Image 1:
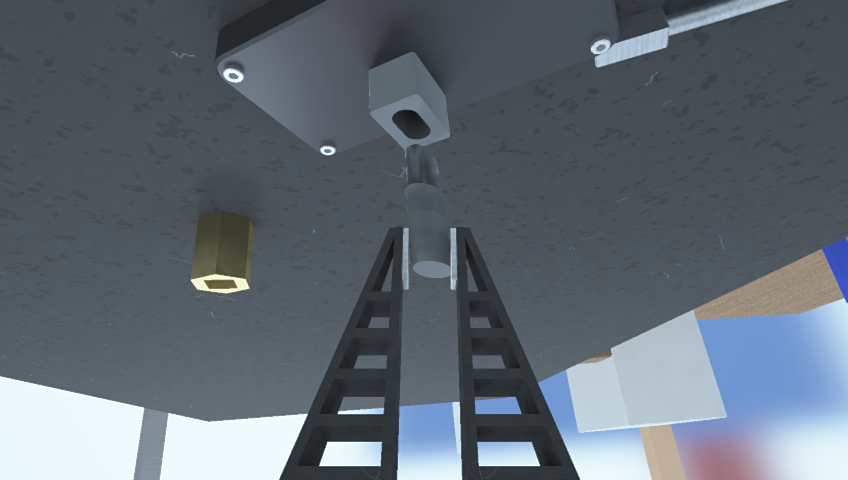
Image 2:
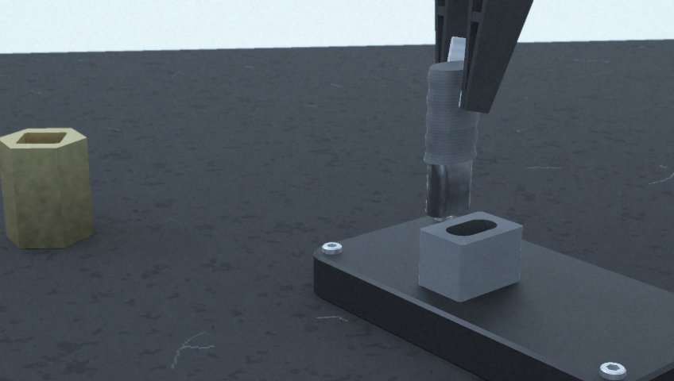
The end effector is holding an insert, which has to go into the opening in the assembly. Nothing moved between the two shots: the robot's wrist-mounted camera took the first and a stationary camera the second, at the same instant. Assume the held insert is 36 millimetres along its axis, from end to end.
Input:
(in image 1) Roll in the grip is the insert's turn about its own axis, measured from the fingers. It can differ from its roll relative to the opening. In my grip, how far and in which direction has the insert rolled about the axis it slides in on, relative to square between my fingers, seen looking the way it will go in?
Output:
29° counterclockwise
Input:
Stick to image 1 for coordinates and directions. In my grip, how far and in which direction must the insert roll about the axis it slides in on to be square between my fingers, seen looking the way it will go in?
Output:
29° clockwise
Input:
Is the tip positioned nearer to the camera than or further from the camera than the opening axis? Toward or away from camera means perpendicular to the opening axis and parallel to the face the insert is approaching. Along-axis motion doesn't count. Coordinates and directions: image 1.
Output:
Further
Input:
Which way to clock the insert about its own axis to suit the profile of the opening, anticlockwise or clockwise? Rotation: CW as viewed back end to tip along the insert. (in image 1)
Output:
Clockwise
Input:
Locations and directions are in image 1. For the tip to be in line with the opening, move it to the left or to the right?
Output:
Left
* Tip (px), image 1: [421, 155]
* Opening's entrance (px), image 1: [411, 125]
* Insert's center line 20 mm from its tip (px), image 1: [427, 216]
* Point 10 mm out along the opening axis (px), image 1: [414, 154]
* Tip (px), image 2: [447, 211]
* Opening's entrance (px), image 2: [471, 227]
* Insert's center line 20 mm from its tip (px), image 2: [451, 131]
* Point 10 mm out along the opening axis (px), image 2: [473, 188]
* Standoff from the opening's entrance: 5.5 mm
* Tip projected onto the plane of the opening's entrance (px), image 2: [446, 232]
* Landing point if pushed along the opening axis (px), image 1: [419, 139]
